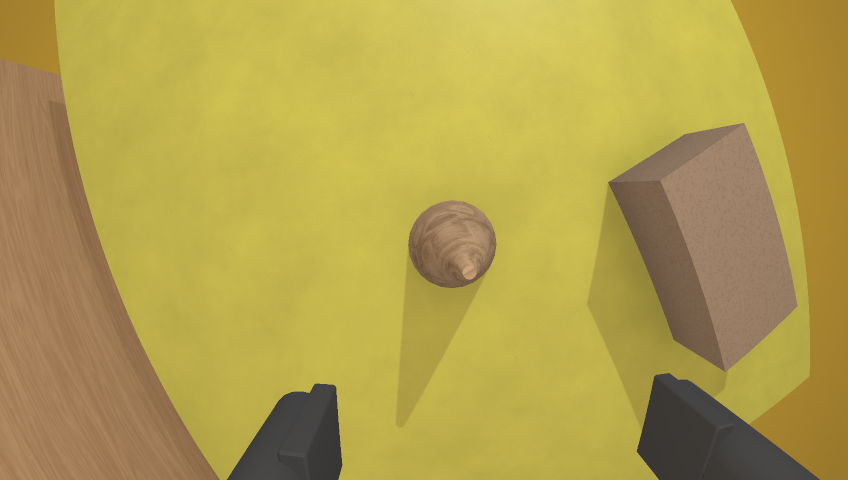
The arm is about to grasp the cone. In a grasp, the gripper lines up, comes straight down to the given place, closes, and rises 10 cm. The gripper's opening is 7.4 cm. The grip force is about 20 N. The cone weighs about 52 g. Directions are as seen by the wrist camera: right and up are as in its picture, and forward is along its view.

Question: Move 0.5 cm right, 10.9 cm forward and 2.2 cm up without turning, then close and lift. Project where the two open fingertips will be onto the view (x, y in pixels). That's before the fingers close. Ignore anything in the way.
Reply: [393, 283] and [546, 283]

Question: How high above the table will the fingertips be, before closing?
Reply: 7.0 cm

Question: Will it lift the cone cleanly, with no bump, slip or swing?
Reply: Yes

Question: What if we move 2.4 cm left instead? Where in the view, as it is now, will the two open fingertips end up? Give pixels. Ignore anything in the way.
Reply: [241, 418] and [554, 426]

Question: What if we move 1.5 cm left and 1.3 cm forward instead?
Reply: [293, 403] and [574, 403]
